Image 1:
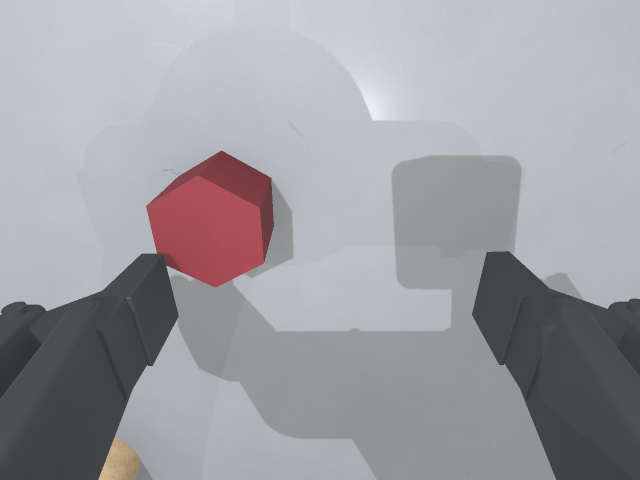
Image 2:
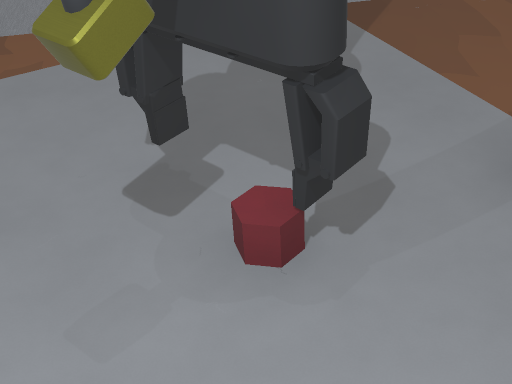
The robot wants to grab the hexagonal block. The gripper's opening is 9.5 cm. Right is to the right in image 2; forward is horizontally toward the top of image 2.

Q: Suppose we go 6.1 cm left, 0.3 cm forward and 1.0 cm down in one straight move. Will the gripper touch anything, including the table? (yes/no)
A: yes
